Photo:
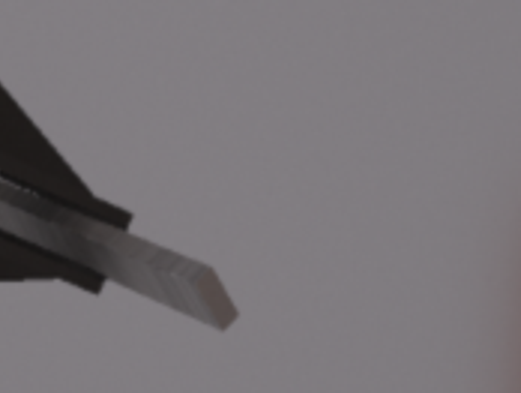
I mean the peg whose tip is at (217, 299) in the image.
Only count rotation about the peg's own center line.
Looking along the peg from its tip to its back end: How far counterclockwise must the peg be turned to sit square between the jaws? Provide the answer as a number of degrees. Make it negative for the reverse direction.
+28
